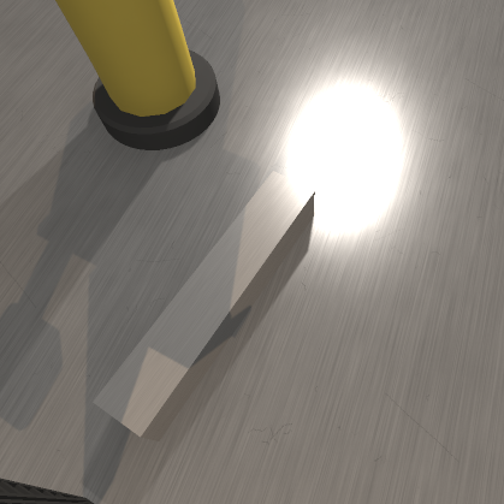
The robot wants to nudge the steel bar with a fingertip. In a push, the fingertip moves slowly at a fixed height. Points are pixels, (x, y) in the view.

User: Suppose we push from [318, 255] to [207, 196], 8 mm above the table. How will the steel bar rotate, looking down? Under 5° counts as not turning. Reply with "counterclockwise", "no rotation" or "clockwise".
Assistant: counterclockwise
